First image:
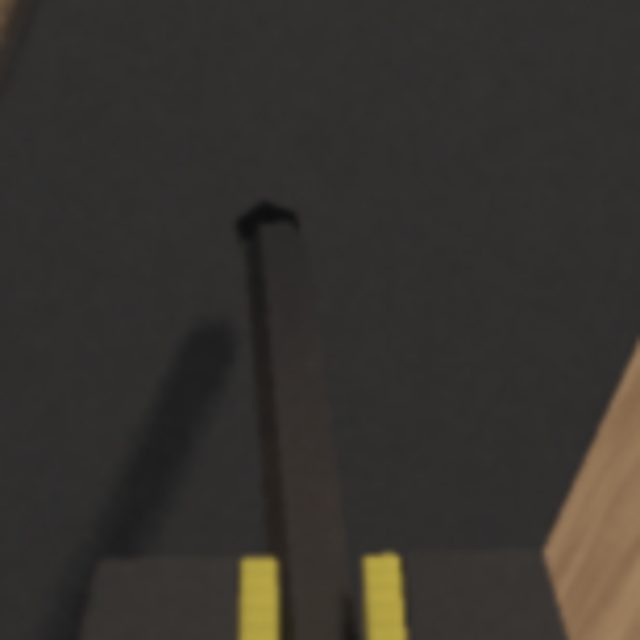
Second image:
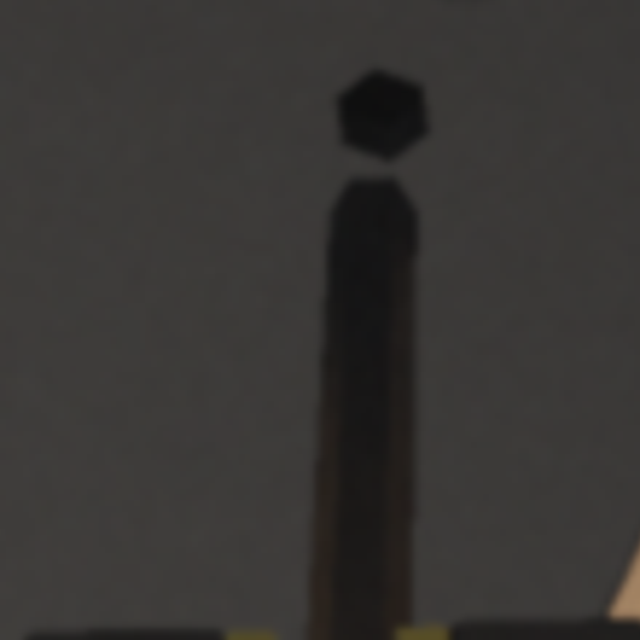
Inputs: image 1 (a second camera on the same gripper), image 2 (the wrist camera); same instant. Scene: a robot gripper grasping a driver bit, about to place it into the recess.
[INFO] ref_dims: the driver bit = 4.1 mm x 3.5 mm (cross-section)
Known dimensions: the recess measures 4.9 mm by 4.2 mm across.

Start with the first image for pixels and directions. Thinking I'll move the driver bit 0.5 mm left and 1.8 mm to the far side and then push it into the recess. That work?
No. Twist the driver bit 23° clockwise, as seen from its back end. Then make that move, and push it straight in.
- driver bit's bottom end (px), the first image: [276, 248]
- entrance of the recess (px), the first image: [268, 234]
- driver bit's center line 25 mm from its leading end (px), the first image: [291, 395]
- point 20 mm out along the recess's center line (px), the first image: [269, 351]
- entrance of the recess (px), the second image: [382, 115]
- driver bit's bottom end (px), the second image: [373, 209]
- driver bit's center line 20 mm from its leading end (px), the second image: [367, 398]
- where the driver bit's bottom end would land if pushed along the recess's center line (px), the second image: [371, 151]
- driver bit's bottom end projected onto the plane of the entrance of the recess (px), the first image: [276, 208]
